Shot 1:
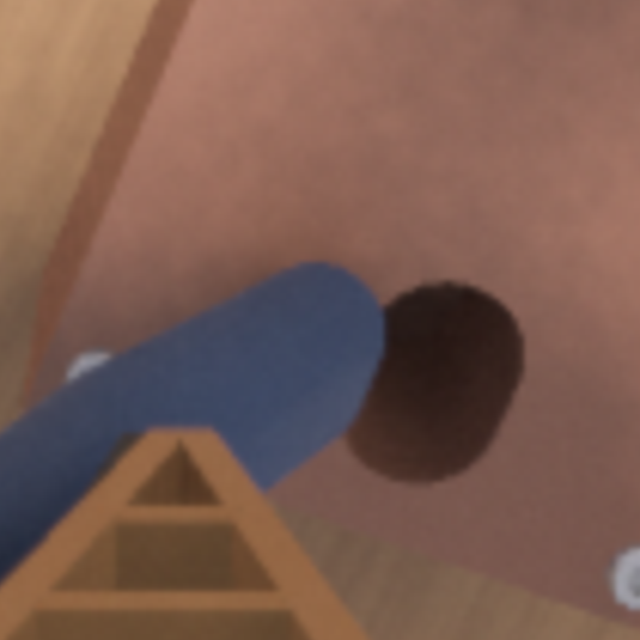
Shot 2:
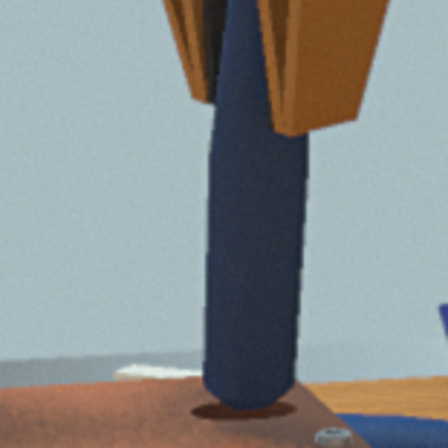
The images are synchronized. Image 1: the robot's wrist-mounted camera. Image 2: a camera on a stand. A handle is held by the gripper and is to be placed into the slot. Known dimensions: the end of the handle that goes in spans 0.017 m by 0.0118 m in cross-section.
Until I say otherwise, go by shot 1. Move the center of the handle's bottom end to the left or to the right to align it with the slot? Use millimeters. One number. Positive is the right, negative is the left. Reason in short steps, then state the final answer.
Leading end at (322, 347), slot at (432, 384)
Gap along the axis ≈ 5.2 mm
Pushed straight in, it lands at (319, 325)
Its miss has a component of 100.8 px to the left
Scale that way ≈ 11.12 px/mm
Offset = 100.8 / 11.12 = 9.1 mm
=> 9.1
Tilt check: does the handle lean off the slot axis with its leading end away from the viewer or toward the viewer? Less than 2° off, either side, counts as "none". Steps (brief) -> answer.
Leading end at (322, 347)
50 mm back along its center line: (100, 485)
If it were straight, that would be at (355, 616)
The difference has a component of 149.7 px toward the viewer
At about 13.07 px/mm, that's 149.7 / 13.07 = 11.5 mm
Its tail end leans asin(11.5 / 50) = 13° that way, so its leading end points away from the viewer
=> away
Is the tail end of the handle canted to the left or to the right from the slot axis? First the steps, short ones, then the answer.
Leading end at (322, 347)
50 mm back along its center line: (100, 485)
If it were straight, that would be at (355, 616)
The difference has a component of 229.8 px to the left
At about 14.45 px/mm, that's 229.8 / 14.45 = 15.9 mm
Its tail end leans asin(15.9 / 50) = 19° that way, so its leading end points to the right
=> left
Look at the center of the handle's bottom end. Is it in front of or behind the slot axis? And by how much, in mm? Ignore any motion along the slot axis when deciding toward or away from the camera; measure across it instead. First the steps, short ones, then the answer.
Shot 1: leading end at (322, 347), slot at (432, 384)
Shot 2: leading end at (248, 398), slot at (243, 410)
Let g be the gap along the axis, d the offset away from shot 1's camera, and s the offset to the right in shot 1
s ≈ -9.1 mm
In shot 1 it looks -5.2 mm out along the axis: 0.4 g + 0.92 d + 0.04 s = -5.2
In shot 2 it looks 2.2 mm out along the axis: 0.97 g + 0.17 d + 0.17 s = 2.2
Solving: g = 5.2 mm, d = -7.5 mm
=> in front, 7.5 mm
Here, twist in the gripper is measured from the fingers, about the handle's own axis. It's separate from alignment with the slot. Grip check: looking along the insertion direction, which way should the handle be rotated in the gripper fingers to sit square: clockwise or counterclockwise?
Counterclockwise
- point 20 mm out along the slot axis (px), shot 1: (452, 477)
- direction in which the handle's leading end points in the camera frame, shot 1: [0.24, -0.08, 0.97]
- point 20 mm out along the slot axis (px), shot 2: (241, 305)
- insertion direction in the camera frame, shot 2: [0.00, 0.95, 0.33]
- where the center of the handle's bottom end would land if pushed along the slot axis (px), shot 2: (249, 425)
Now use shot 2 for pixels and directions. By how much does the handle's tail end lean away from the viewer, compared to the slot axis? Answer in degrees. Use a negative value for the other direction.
-23
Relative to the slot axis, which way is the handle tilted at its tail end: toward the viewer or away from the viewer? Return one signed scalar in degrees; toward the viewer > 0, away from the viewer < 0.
23
